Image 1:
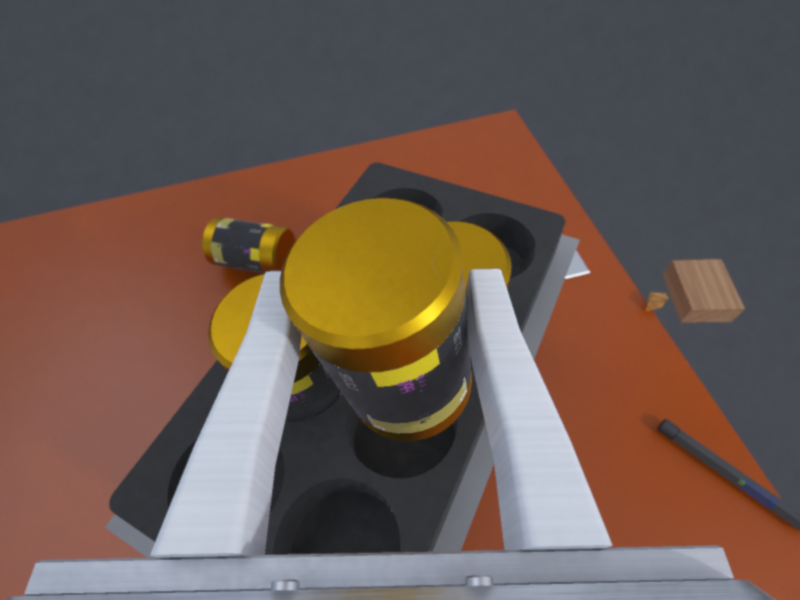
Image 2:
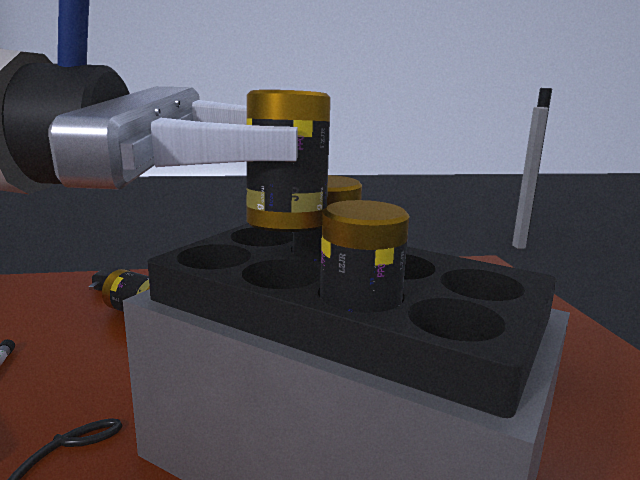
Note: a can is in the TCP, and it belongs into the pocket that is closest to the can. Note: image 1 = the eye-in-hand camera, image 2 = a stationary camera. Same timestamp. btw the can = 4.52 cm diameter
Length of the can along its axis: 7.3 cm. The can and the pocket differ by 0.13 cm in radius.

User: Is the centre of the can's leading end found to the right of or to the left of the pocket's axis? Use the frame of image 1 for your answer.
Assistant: right

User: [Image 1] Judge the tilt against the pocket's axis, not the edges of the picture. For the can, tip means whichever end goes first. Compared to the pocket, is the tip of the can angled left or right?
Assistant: Right.

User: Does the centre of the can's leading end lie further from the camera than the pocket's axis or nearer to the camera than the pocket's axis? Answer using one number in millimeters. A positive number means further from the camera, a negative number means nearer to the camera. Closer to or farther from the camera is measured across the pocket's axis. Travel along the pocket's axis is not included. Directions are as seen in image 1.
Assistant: 2

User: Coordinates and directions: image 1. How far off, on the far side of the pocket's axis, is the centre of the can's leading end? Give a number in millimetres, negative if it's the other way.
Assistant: 2
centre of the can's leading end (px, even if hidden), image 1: [410, 381]
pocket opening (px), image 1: [400, 419]
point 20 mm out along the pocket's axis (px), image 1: [397, 402]
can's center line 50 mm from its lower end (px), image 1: [384, 310]
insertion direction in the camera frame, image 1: [0.07, 0.55, 0.83]
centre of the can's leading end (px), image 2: [286, 224]
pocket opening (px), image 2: [281, 273]
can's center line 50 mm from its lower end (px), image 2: [288, 135]
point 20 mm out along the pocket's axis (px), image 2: [281, 241]
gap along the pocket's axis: 32 mm
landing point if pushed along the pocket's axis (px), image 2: [286, 277]
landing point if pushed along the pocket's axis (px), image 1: [414, 411]
